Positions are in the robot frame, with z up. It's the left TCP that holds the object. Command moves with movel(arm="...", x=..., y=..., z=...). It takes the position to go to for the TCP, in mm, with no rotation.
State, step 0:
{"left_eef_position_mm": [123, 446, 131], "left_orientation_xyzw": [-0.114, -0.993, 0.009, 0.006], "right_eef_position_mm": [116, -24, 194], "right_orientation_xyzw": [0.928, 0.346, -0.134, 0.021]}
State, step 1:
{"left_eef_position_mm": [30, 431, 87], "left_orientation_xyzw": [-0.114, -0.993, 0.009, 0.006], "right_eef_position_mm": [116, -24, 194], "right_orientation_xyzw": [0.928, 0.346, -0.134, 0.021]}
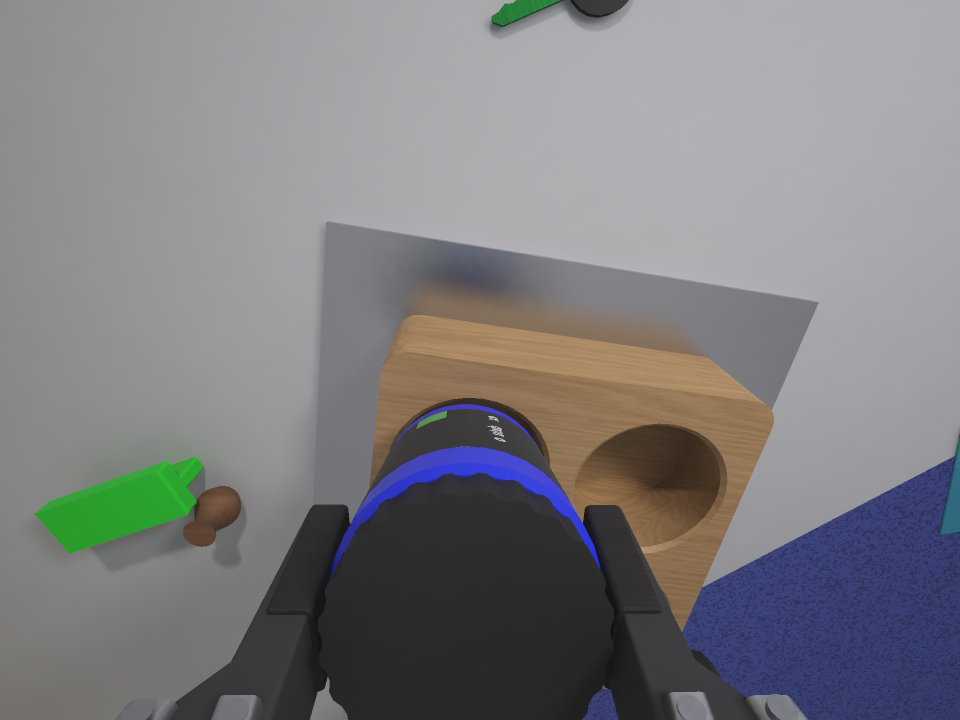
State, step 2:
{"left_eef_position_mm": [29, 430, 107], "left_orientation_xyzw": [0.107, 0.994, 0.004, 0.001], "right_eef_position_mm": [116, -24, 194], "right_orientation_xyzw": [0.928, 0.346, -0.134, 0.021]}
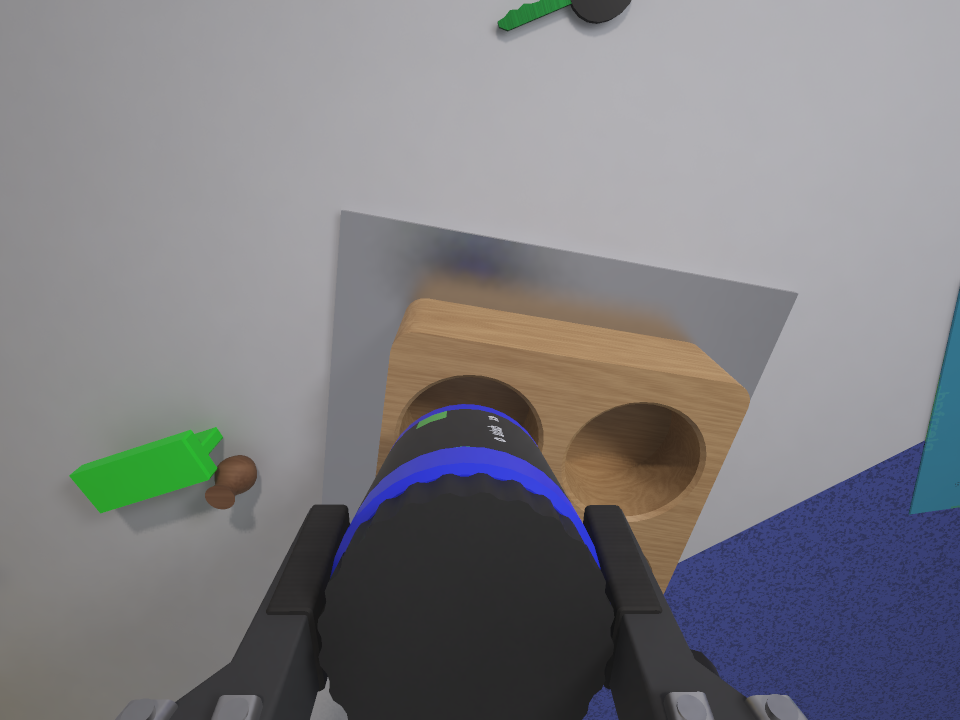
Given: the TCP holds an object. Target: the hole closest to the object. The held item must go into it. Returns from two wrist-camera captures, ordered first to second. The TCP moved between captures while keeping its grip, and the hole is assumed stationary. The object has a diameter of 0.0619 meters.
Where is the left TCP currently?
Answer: [29, 430, 107]

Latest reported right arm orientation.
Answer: [0.928, 0.346, -0.134, 0.021]

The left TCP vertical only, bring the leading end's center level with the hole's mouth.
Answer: movel(arm="left", x=29, y=430, z=71)
